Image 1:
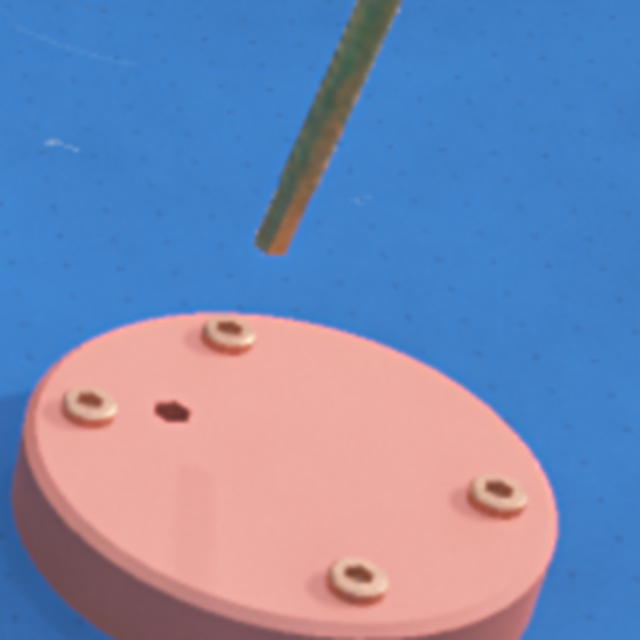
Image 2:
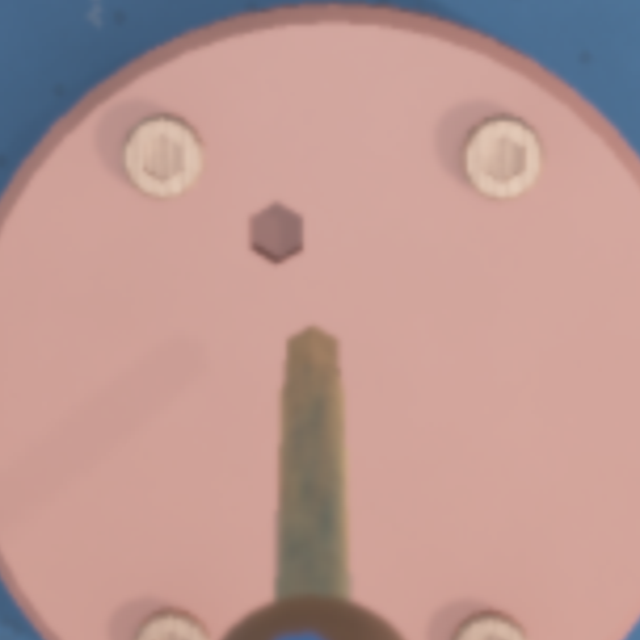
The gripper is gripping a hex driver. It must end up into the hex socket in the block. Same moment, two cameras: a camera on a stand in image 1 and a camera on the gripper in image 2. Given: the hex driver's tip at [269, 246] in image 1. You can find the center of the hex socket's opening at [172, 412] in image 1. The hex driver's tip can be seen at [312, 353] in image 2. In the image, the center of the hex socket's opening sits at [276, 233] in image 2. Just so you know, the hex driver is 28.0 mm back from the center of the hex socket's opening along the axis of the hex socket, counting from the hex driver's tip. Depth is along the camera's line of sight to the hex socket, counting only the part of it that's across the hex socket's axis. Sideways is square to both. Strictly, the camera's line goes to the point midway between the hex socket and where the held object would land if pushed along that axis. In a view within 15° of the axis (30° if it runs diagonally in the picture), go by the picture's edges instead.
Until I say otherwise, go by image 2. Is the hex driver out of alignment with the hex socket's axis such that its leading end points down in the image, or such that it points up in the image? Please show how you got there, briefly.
Leading end at [312, 353]
50 mm back along its center line: [312, 607]
If it were straight, that would be at [294, 483]
The difference has a component of 125.8 px down in the image
At about 16.89 px/mm, that's 125.8 / 16.89 = 7.4 mm
Its rear end leans asin(7.4 / 50) = 9° that way, so its leading end points up in the image
Answer: Up
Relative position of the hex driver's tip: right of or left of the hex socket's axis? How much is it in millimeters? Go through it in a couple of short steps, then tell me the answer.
Leading end at [312, 353], hex socket at [276, 233]
Gap along the axis ≈ 28.0 mm
Pushed straight in, it lands at [319, 303]
Its miss has a component of 42.4 px right
Scale that way ≈ 11.93 px/mm
Offset = 42.4 / 11.93 = 3.6 mm
Answer: Right, 3.6 mm
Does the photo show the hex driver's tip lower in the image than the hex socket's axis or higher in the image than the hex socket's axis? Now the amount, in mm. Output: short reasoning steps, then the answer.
Leading end at [312, 353], hex socket at [276, 233]
Gap along the axis ≈ 28.0 mm
Pushed straight in, it lands at [319, 303]
Its miss has a component of 69.9 px down in the image
Scale that way ≈ 12.13 px/mm
Offset = 69.9 / 12.13 = 5.8 mm
Answer: Lower, 5.8 mm
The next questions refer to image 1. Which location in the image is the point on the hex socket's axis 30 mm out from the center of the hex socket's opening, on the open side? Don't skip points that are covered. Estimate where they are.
[216, 221]
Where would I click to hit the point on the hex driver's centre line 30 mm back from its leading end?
[356, 52]
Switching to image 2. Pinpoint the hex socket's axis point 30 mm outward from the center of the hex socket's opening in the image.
[263, 278]
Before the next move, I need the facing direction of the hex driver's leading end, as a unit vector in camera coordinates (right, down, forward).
[0.00, -0.49, 0.87]
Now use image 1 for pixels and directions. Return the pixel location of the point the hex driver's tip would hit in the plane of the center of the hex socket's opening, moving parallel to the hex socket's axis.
[225, 424]
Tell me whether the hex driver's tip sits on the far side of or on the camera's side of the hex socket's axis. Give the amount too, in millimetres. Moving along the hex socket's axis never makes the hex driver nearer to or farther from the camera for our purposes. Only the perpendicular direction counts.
0.0 mm
